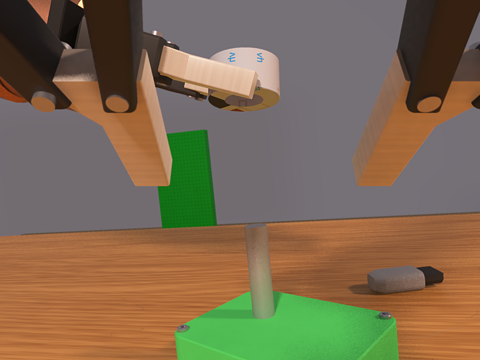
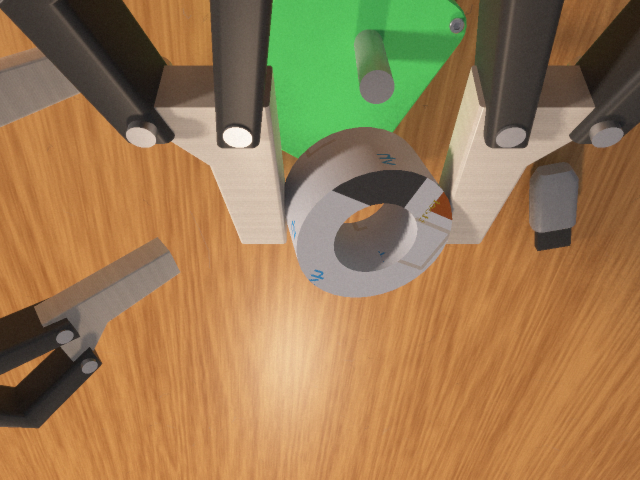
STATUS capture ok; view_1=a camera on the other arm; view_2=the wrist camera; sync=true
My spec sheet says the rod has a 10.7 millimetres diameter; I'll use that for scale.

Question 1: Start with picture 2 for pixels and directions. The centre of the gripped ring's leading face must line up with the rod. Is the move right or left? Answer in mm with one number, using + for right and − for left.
9
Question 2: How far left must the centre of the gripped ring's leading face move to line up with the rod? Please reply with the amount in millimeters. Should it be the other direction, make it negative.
-9
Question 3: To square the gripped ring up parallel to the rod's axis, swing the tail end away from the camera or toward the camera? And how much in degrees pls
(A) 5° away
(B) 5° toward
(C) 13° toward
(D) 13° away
B
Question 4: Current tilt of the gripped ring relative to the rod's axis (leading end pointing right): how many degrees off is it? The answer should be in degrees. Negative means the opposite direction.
-13
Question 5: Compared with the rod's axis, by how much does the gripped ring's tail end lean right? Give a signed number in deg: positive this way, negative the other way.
13
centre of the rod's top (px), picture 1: (255, 225)
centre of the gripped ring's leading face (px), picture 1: (244, 100)
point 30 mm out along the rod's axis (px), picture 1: (249, 162)
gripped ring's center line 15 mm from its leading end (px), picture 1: (243, 67)
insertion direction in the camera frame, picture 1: [0.10, 0.99, 0.07]
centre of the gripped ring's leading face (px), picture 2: (353, 192)
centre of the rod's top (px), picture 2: (377, 87)
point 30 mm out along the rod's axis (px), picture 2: (385, 130)
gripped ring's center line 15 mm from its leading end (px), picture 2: (373, 234)
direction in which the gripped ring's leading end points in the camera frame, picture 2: [-0.23, -0.62, 0.75]
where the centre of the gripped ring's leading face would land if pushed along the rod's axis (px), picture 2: (346, 92)
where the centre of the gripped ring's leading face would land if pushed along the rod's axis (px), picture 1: (256, 229)
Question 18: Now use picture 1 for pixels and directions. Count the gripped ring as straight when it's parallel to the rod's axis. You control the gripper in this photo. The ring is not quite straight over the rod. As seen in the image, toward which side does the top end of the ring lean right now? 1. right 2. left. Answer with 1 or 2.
1
